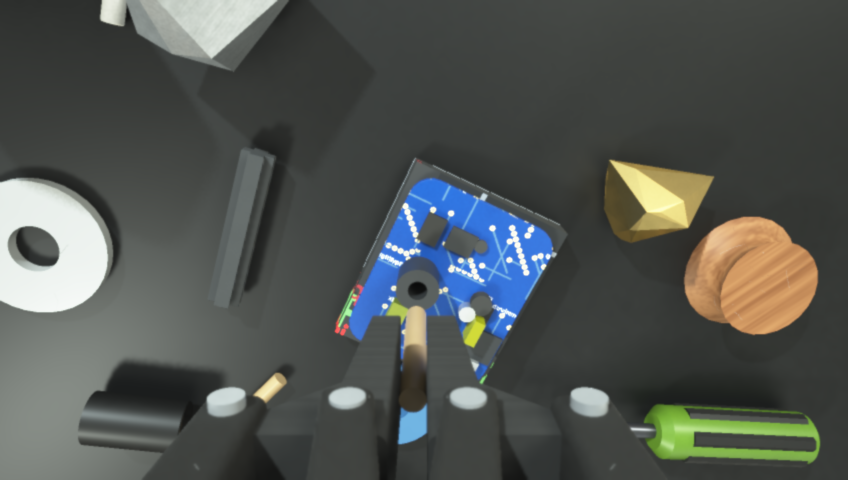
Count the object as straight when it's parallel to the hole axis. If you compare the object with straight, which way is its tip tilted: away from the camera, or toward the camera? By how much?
Away from the camera, 4 degrees
